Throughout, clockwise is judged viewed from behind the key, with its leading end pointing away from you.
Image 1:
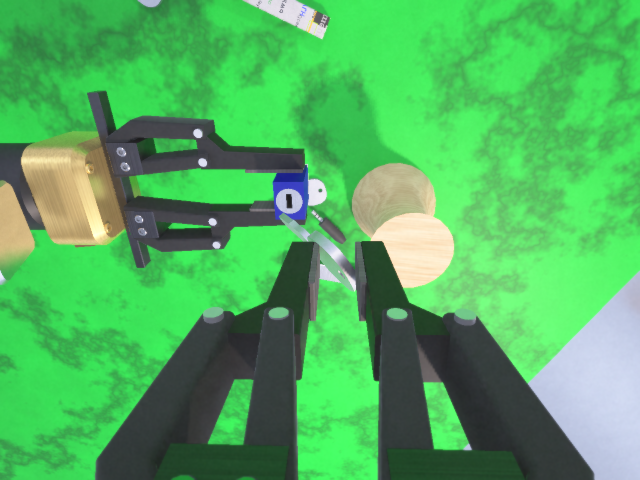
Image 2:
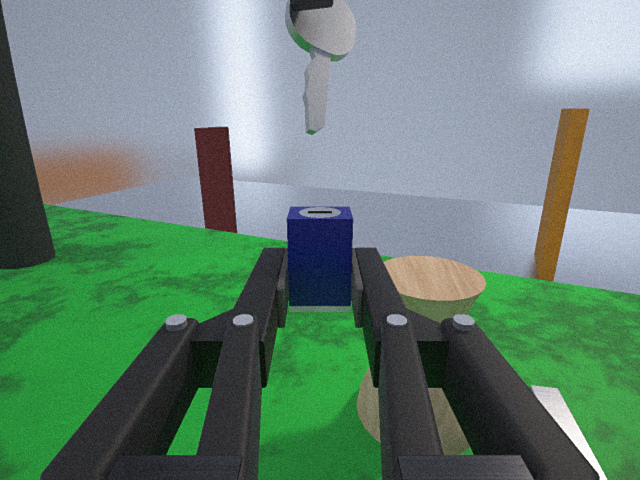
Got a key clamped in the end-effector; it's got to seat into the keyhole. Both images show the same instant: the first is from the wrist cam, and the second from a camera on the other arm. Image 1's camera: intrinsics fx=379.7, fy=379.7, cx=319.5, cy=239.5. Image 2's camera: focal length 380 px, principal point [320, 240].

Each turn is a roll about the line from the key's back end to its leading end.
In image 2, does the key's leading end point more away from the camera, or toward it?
Toward

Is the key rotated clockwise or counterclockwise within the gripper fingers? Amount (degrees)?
24.6° counterclockwise
